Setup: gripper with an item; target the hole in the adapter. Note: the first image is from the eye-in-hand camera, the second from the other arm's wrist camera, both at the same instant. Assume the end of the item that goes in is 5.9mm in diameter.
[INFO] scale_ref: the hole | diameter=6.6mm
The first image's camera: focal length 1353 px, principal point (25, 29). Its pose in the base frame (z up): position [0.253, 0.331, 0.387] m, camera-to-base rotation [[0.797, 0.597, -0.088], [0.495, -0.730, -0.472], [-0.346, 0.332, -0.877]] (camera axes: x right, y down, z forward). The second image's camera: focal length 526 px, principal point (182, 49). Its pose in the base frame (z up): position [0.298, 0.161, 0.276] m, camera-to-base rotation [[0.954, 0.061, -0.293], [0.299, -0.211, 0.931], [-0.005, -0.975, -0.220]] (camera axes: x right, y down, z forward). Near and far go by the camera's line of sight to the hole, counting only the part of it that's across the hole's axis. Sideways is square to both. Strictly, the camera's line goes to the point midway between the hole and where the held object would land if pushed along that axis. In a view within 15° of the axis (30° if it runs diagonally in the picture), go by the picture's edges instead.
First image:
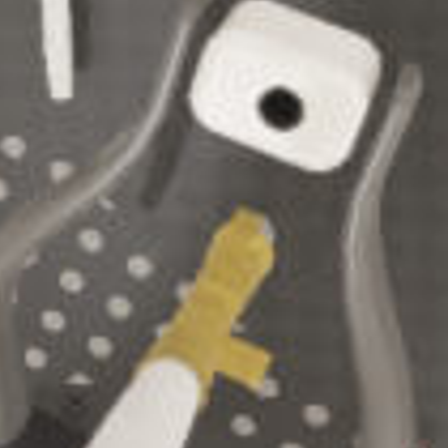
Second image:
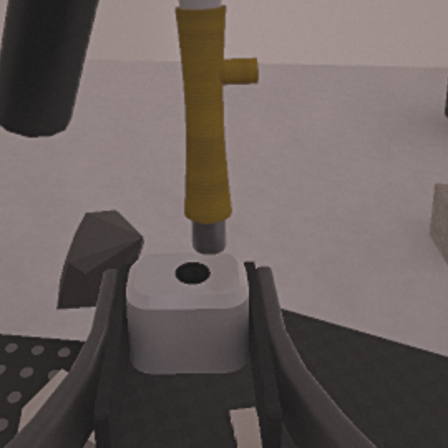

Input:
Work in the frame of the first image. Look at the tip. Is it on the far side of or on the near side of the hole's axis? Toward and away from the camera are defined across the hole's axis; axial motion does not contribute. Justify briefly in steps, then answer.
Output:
The first image: tip at (252, 231), hole at (280, 109)
The second image: tip at (209, 245), hole at (192, 272)
Let g be the gap along the axis, d the offset away from the first image's camera, and s the offset to the right in the first image
s ≈ 4.3 mm
In the first image it looks 16.5 mm out along the axis: 0.43 g + 0.9 d - 0.02 s = 16.5
In the second image it looks 4.2 mm out along the axis: 0.81 g - 0.58 d - 0.06 s = 4.2
Solving: g = 13.9 mm, d = 11.8 mm
=> far side
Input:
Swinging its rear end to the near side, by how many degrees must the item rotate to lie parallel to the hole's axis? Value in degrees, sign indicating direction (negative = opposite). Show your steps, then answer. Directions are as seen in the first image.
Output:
If it were straight, the item would be seen about 30° from end-on
It's seen about 28° from end-on
Its rear end leans 30 - 28 = 2° to the near side, so its tip points to the far side
=> -2
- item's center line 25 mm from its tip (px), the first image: (206, 317)
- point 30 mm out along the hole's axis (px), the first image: (230, 201)
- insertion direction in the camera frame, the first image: [0.37, -0.33, 0.87]
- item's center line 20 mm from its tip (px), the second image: (205, 134)
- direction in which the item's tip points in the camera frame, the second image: [0.04, 0.98, 0.18]
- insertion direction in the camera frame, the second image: [0.03, 0.97, 0.22]
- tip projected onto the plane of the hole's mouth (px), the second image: (210, 316)
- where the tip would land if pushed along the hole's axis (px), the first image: (274, 187)
